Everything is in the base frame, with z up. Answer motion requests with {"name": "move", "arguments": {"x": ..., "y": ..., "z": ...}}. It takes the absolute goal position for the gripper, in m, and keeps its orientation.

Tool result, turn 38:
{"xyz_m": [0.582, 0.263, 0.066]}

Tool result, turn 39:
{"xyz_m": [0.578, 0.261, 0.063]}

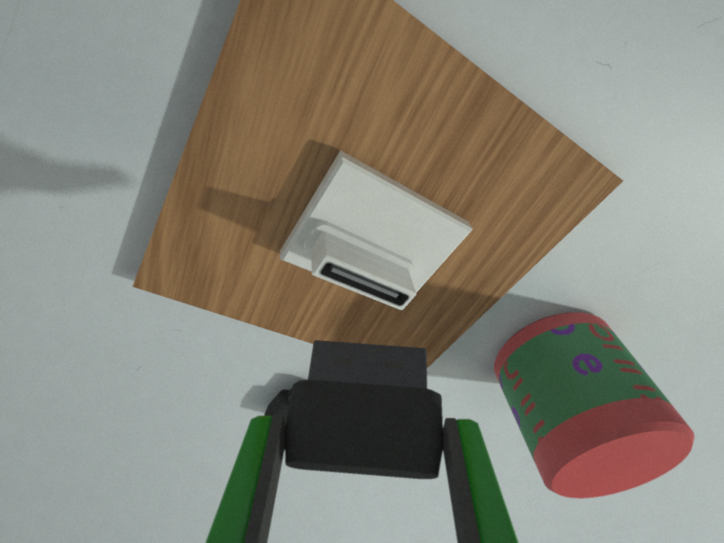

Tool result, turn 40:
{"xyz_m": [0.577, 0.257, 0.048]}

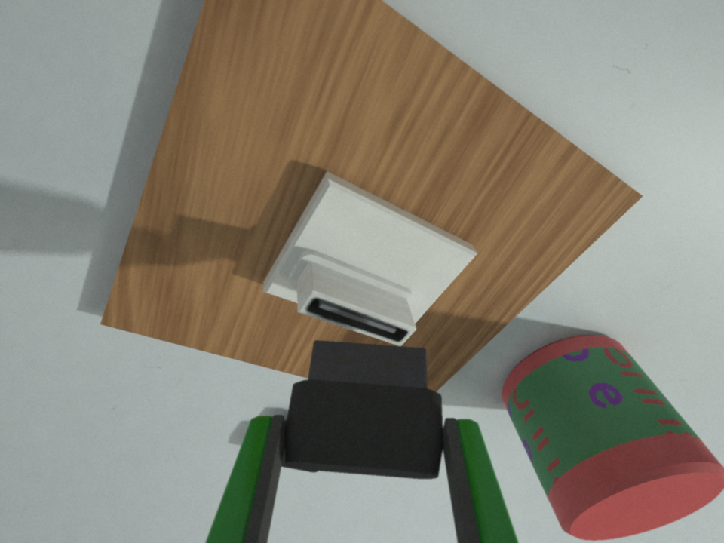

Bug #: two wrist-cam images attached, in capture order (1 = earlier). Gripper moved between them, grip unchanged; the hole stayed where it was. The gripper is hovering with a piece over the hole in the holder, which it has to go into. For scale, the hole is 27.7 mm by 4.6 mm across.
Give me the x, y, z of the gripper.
[0.577, 0.257, 0.048]
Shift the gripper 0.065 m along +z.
{"name": "move", "arguments": {"x": 0.577, "y": 0.257, "z": 0.113}}
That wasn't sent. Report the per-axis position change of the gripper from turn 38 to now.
[-0.005, -0.006, -0.018]
